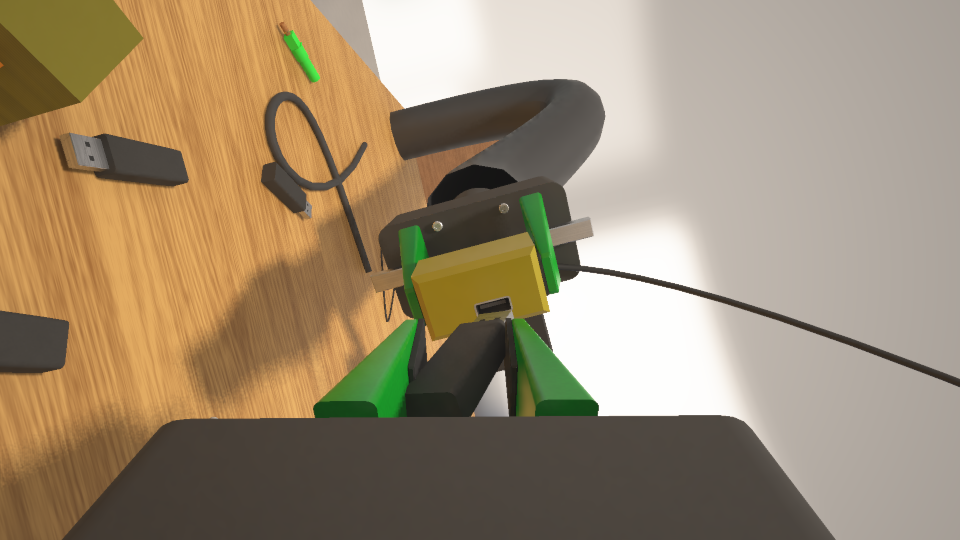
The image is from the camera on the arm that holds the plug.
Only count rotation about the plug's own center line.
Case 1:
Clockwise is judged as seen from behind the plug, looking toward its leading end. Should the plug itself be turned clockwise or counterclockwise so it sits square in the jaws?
Clockwise
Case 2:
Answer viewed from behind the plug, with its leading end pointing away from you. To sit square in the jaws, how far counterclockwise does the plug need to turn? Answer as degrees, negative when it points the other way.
-17
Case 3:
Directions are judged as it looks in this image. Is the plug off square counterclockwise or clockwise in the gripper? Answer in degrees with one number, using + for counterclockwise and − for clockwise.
17
